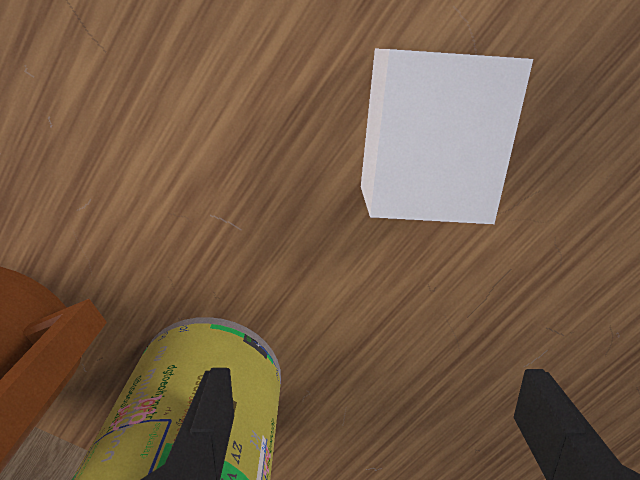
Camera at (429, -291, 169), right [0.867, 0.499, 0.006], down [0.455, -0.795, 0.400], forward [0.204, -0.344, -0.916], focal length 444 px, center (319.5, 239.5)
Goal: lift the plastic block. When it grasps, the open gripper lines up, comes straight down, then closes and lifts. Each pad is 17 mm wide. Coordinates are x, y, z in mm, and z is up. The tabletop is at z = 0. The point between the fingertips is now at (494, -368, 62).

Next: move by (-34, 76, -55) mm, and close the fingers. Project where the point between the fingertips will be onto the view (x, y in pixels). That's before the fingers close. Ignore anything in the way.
(392, 95)

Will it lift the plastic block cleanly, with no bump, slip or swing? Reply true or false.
true

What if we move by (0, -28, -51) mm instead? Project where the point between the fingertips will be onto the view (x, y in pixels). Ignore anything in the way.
(327, 352)

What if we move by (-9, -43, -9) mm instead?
(287, 447)

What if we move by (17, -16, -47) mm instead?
(374, 354)

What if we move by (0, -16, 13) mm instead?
(351, 462)
